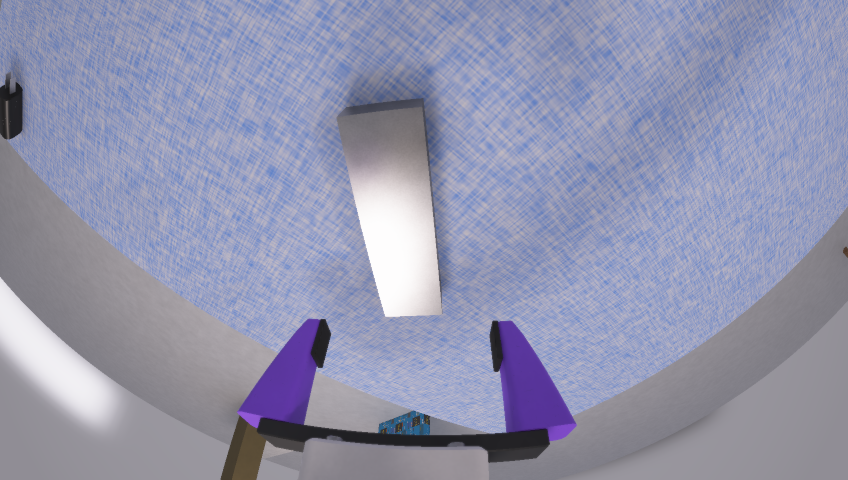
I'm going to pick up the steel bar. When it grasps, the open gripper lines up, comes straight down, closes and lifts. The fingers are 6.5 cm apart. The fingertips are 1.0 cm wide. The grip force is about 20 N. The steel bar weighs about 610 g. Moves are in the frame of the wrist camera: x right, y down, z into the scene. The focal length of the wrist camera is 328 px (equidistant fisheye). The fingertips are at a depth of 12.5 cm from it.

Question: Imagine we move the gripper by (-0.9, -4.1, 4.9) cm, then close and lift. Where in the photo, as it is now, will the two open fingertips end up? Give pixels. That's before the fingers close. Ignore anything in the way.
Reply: (337, 228) and (457, 226)

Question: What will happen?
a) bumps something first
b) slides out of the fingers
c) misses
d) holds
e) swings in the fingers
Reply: d

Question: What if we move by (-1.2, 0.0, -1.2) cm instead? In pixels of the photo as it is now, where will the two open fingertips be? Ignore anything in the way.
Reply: (290, 332) and (464, 338)

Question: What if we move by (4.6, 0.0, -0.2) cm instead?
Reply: (442, 329) and (595, 321)
